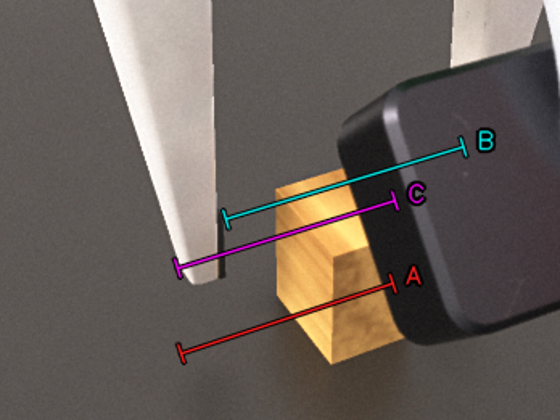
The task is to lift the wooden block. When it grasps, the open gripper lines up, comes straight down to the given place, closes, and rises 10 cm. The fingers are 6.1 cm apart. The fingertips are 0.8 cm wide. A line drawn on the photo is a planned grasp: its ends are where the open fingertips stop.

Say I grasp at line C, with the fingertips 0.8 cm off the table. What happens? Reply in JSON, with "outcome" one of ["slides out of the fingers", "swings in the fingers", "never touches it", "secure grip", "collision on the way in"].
{"outcome": "never touches it"}
